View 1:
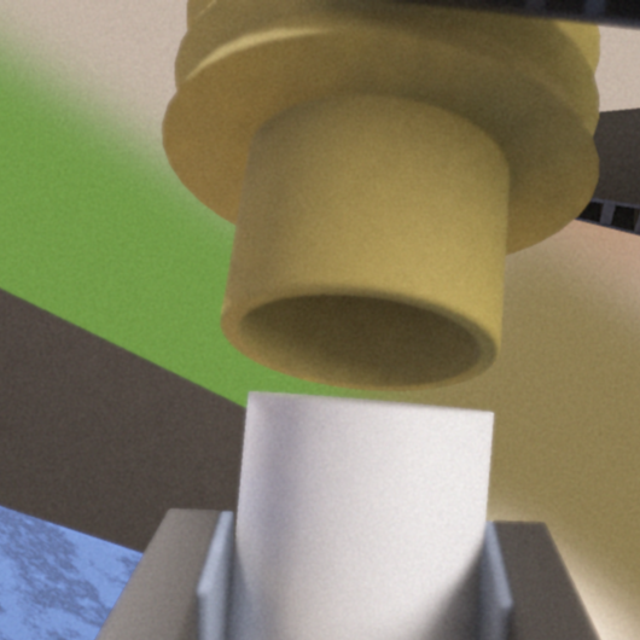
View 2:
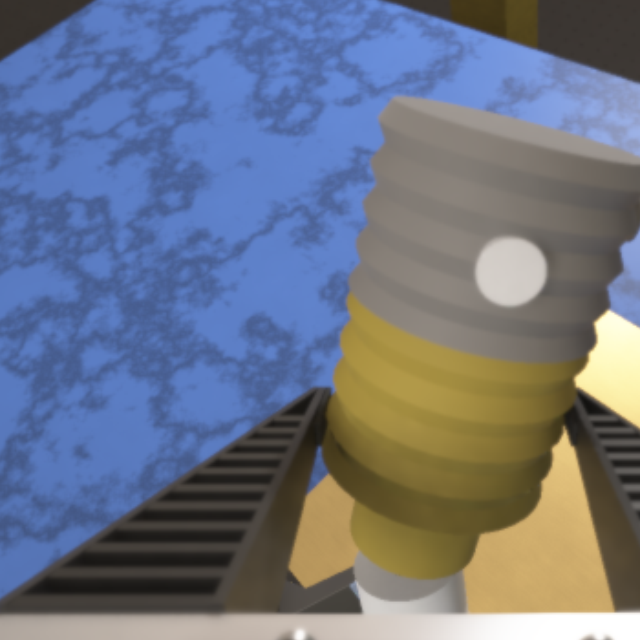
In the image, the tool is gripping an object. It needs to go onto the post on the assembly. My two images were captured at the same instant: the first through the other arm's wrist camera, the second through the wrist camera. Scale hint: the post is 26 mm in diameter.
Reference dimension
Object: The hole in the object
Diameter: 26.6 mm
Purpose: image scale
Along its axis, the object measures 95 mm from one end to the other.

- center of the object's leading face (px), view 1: (359, 344)
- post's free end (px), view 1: (371, 402)
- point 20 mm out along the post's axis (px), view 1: (386, 216)
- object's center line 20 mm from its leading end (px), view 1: (376, 186)
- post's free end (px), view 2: (407, 559)
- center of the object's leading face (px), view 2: (413, 532)
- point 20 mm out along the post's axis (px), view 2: (395, 493)
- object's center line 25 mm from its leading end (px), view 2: (436, 445)
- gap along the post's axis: 6.1 mm
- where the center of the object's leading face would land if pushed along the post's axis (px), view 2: (416, 551)
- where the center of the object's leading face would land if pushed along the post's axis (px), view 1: (354, 400)

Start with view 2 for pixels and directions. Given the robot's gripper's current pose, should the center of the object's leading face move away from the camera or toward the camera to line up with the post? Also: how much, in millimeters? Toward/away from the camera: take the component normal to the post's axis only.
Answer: 1.8 mm toward

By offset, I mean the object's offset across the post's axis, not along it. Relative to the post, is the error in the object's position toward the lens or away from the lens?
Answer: Away from the lens

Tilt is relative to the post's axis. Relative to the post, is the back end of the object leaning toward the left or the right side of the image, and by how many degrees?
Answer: Toward the right side, 19 degrees

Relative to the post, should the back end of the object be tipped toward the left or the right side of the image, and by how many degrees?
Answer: Toward the left side, 19 degrees

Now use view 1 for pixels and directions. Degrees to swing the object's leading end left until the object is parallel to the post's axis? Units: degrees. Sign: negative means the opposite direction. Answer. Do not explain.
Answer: -1

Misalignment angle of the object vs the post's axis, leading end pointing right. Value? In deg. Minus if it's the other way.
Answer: -1
